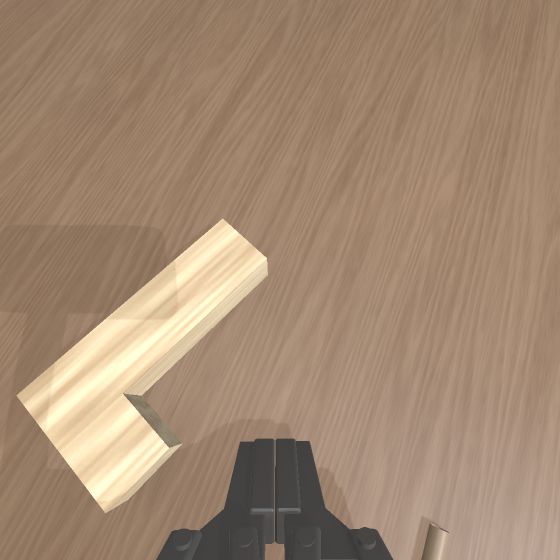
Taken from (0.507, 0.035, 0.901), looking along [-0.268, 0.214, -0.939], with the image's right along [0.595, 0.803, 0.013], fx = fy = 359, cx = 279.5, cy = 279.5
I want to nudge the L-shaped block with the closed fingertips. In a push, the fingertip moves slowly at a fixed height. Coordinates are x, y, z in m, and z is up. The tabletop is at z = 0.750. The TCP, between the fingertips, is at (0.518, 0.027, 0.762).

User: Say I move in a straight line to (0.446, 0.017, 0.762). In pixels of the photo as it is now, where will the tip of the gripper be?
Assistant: (147, 309)

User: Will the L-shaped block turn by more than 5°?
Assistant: Yes

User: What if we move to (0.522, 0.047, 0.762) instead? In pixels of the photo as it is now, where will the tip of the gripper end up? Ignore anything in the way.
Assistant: (325, 425)

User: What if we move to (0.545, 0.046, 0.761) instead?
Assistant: (364, 485)
